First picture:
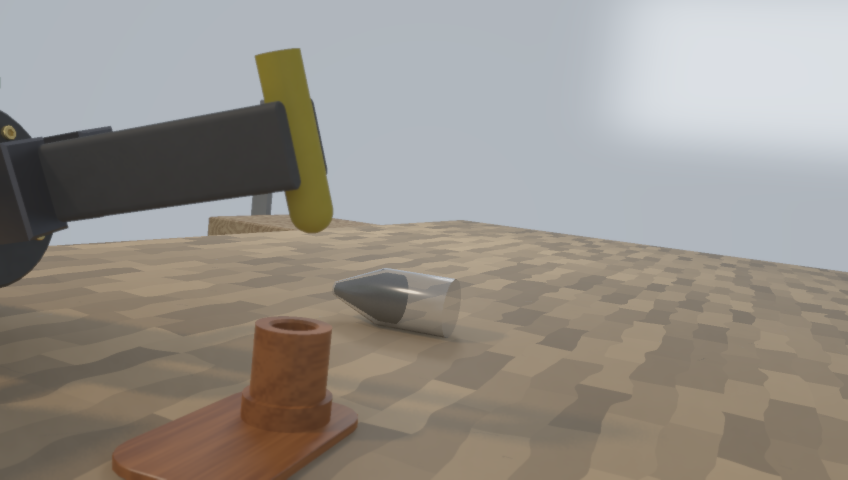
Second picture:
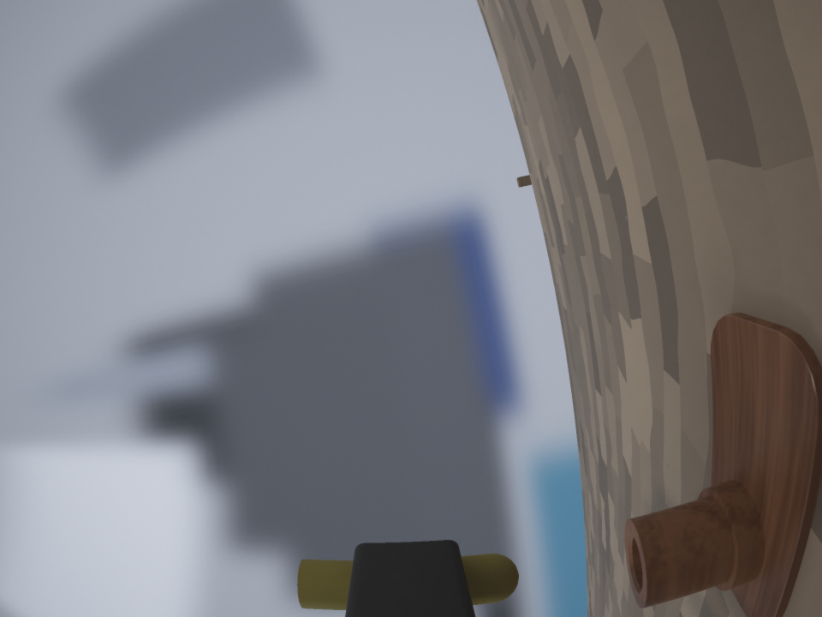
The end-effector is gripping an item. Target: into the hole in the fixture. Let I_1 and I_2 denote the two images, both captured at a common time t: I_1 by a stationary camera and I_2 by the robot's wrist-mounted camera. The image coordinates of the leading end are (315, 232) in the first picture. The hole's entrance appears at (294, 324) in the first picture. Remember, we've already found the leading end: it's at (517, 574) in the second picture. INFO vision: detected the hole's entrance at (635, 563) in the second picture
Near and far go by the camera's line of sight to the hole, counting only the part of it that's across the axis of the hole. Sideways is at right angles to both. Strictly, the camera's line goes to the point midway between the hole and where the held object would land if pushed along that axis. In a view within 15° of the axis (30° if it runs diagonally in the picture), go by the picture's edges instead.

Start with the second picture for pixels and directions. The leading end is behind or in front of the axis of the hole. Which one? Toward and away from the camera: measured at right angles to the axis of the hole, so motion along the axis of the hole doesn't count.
behind

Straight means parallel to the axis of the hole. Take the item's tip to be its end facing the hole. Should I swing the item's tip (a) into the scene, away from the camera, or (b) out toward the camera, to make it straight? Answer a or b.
b

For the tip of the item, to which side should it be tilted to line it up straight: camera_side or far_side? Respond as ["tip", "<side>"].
["tip", "camera_side"]
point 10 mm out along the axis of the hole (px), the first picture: (297, 290)
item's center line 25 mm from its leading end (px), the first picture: (297, 145)
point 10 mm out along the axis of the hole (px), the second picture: (593, 573)
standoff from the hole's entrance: 27.5 mm
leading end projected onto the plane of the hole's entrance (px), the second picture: (630, 553)
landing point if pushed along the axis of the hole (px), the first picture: (307, 327)
